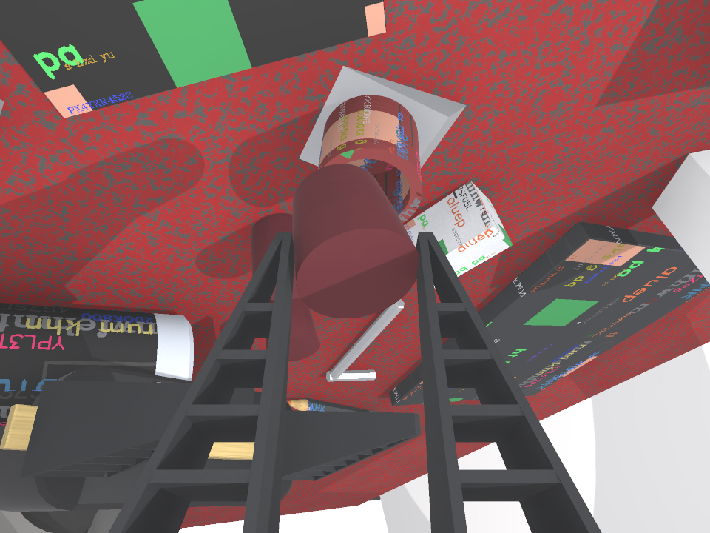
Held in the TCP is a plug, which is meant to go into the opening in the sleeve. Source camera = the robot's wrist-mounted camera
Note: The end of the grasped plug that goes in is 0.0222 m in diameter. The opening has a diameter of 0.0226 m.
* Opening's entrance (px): (368,193)
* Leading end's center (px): (337,202)
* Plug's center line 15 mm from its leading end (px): (350,247)
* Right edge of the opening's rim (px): (409,196)
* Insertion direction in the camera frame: [0.04, -0.74, 0.67]
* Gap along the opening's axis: 0.0203 m
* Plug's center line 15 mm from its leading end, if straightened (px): (332,251)
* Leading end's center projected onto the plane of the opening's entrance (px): (342,148)

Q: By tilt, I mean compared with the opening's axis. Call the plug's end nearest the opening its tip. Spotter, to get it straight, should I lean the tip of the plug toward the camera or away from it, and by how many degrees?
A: Toward the camera, 4°

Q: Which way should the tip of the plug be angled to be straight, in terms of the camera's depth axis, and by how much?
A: Toward the camera, 4°

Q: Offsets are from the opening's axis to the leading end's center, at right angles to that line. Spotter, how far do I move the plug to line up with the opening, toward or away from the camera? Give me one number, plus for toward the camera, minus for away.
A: -13.7 mm

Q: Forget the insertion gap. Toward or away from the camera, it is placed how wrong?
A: Too much toward the camera

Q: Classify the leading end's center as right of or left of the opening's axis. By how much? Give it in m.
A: 0.0073 m left

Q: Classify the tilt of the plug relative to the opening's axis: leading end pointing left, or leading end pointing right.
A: Left

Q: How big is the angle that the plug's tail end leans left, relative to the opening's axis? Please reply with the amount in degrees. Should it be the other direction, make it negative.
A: -14
